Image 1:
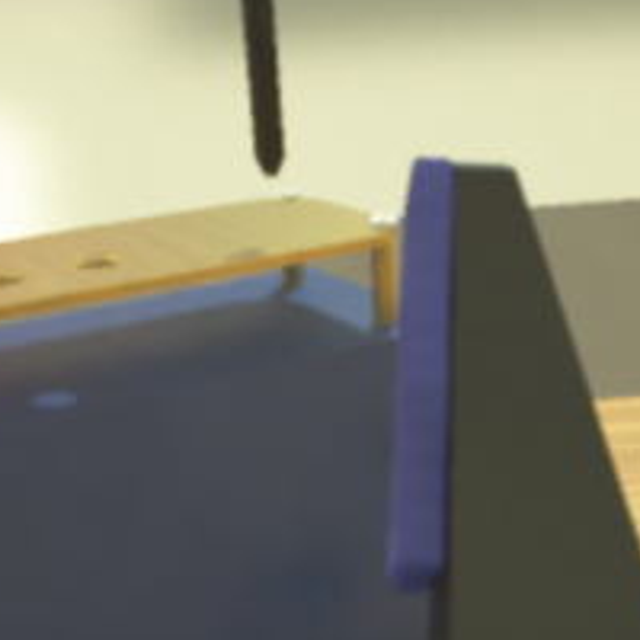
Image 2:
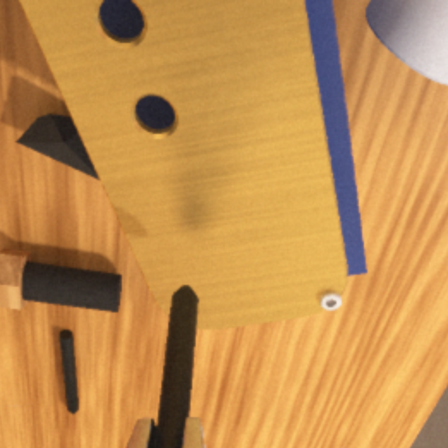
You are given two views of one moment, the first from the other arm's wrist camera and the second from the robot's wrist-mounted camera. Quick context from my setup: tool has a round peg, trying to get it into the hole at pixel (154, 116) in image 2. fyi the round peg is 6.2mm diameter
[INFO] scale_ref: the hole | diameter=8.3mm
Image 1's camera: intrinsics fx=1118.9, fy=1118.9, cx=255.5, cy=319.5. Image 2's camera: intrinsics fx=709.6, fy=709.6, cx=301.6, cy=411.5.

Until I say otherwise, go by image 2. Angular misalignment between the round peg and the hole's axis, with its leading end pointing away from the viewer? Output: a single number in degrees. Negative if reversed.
+1
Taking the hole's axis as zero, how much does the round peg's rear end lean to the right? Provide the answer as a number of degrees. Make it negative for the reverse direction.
+1
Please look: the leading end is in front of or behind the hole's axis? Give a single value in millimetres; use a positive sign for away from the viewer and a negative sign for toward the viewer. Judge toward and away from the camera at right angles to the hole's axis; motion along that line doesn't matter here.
+33.6
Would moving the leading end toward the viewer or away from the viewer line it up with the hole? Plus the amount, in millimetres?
toward, 33.6 mm
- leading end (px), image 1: (271, 177)
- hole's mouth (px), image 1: (97, 262)
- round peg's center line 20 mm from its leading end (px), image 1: (263, 71)
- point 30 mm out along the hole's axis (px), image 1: (79, 99)
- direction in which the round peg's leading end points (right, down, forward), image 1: [0.08, 0.96, 0.28]
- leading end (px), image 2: (186, 288)
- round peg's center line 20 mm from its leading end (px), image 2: (180, 350)
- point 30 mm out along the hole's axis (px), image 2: (136, 204)
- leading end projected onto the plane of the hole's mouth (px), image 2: (190, 256)
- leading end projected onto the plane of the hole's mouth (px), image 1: (275, 235)
